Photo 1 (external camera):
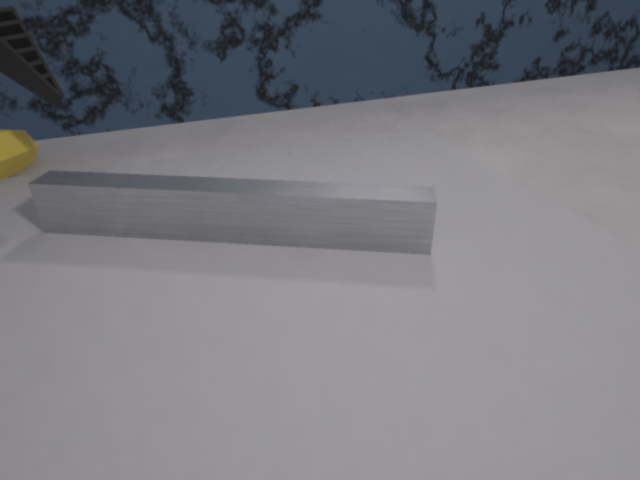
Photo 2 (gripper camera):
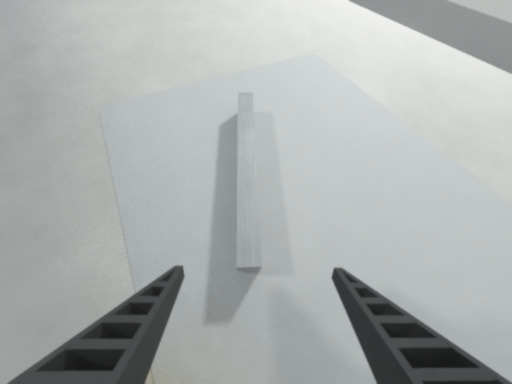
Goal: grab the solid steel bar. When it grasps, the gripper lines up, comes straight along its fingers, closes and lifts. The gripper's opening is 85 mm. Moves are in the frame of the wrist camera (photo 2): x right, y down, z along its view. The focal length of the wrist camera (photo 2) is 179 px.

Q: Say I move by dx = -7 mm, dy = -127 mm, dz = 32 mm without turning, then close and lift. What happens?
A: The fingers miss it, and close on air.

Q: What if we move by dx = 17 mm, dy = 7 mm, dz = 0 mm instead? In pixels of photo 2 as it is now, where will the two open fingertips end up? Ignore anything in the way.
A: (214, 283) and (362, 285)

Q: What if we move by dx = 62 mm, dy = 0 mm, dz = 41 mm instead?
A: (282, 248) and (387, 249)

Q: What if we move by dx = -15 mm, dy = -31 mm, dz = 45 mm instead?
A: (187, 208) and (291, 210)

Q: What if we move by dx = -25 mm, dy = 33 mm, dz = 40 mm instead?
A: (172, 291) and (280, 291)
